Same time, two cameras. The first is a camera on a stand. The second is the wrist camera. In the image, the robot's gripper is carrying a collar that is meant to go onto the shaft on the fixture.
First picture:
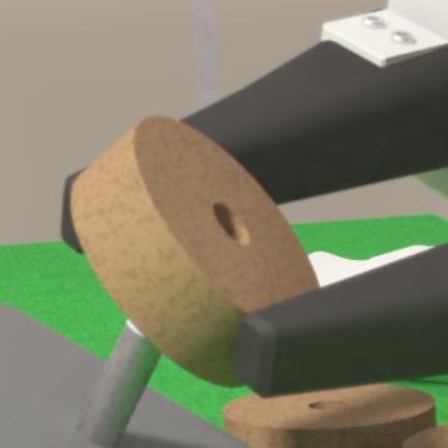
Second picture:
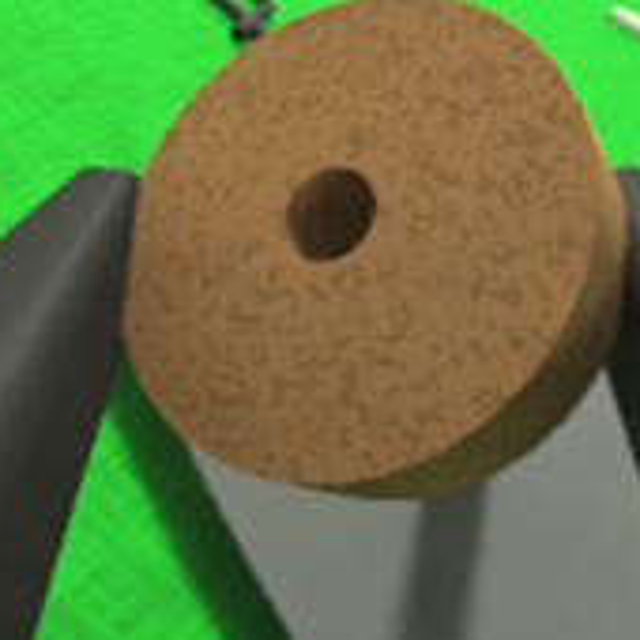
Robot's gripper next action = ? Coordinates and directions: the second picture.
Swing the collar's tail end 21° right and 11° away from the camera, pivoting on its leading end. Move the collar 7.0 mm right and 7.8 mm toward the camera. Then push it straight on.
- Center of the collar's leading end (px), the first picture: (166, 276)
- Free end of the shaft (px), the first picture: (148, 330)
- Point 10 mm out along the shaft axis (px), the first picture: (174, 277)
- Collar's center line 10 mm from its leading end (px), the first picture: (213, 238)
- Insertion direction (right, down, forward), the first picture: [-0.42, 0.88, 0.23]
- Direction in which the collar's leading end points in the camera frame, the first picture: [-0.70, 0.61, 0.37]
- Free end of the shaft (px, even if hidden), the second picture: (469, 405)
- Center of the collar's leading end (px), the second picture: (399, 271)
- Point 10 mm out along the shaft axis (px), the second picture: (475, 364)
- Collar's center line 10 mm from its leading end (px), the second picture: (350, 231)
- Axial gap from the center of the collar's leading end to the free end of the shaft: 12.6 mm
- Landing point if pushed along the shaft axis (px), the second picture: (401, 333)
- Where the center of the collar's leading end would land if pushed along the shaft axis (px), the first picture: (132, 346)

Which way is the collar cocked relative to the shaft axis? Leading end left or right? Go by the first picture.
Left

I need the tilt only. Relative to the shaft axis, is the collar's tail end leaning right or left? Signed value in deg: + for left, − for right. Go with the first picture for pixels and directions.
-22
